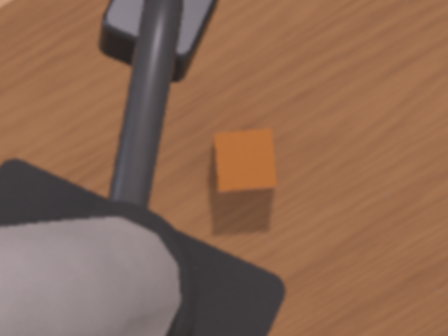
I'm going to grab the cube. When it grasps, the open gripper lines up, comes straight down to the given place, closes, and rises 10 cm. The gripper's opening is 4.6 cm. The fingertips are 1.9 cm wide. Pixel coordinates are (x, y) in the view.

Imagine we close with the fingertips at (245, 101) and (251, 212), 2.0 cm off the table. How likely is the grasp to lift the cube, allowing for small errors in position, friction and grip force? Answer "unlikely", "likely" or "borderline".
likely
